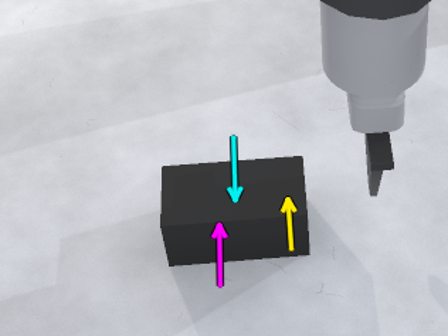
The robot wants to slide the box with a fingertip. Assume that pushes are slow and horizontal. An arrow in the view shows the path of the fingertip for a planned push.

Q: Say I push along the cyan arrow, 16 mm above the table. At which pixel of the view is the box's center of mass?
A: (236, 210)

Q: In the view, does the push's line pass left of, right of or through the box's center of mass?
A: Through it

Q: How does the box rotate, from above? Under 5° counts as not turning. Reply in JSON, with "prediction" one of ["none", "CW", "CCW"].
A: {"prediction": "none"}
